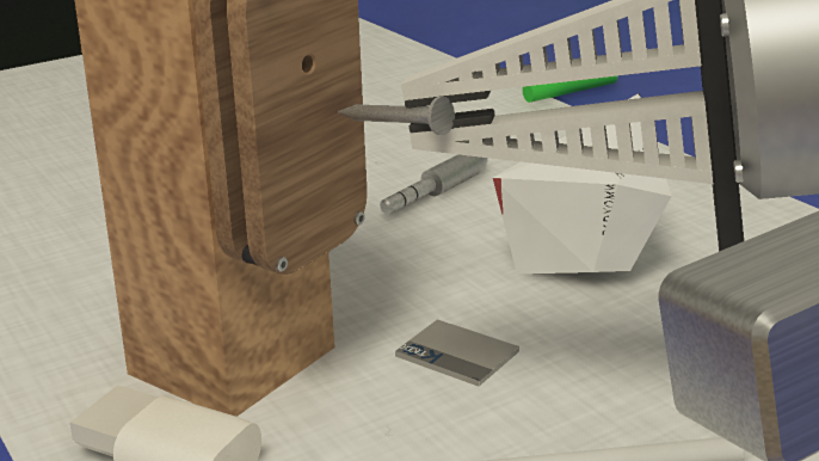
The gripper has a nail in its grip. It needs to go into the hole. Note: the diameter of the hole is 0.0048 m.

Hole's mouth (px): [308, 64]
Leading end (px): [338, 112]
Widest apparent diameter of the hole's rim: 18 px
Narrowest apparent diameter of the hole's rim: 11 px
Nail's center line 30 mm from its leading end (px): [426, 115]
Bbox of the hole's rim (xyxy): [303, 55, 314, 72]
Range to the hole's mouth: 32.3 cm
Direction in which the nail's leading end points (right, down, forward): [-0.75, -0.05, 0.66]
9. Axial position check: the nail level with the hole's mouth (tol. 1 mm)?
No
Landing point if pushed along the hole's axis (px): [311, 105]
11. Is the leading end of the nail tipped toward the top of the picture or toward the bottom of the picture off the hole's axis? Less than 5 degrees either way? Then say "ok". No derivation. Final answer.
Down
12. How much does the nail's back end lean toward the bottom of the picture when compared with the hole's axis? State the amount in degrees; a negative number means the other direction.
-7.8
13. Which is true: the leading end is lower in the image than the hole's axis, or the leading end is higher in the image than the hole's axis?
Lower
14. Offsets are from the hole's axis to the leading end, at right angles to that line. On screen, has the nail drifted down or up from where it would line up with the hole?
Down
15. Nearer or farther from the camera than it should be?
farther
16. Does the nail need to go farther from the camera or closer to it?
Closer to the camera, by 5 mm.
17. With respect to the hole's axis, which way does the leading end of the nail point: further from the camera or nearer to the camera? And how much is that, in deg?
Further, 6.1 degrees
